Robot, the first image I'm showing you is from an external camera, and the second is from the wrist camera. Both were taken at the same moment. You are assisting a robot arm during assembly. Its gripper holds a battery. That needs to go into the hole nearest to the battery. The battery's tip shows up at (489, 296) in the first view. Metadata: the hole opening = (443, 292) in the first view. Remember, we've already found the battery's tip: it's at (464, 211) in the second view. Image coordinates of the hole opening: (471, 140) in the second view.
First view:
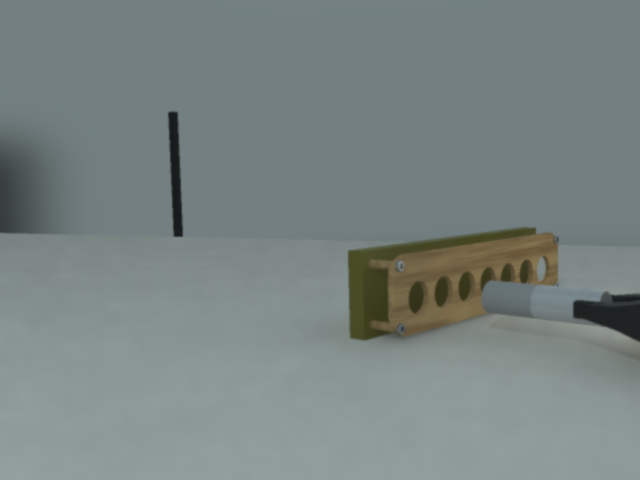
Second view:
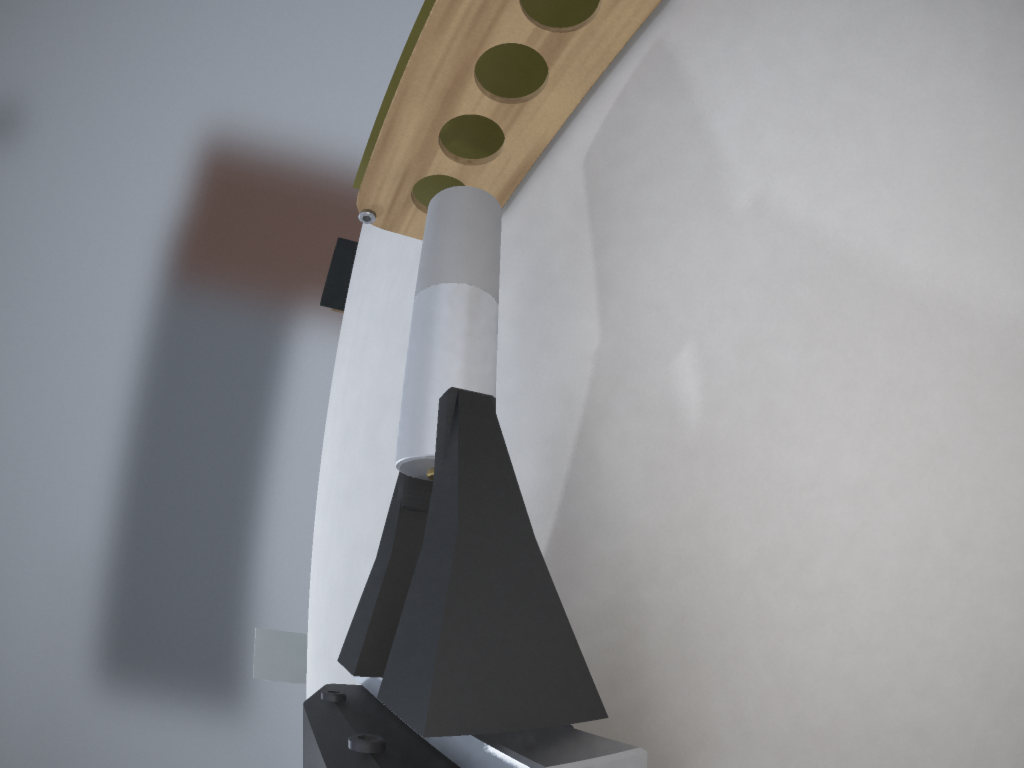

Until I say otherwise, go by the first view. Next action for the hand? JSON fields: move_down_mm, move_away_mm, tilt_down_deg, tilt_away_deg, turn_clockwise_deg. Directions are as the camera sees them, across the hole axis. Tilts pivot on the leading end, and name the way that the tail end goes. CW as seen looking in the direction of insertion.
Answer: {"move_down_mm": 0.0, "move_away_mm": -0.4, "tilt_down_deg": 0, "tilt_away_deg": 0, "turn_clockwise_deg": 0}
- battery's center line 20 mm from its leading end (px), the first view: (522, 300)
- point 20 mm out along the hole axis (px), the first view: (473, 295)
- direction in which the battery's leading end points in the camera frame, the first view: [-0.71, -0.04, 0.70]
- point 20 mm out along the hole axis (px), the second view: (466, 185)
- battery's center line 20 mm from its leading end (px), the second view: (458, 274)
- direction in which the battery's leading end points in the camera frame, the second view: [0.01, -0.91, 0.40]
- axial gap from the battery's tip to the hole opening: 30.2 mm
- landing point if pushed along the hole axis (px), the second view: (472, 140)
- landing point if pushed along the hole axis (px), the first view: (444, 292)

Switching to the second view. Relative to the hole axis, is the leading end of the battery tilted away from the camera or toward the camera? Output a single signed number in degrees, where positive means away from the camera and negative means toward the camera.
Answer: 0
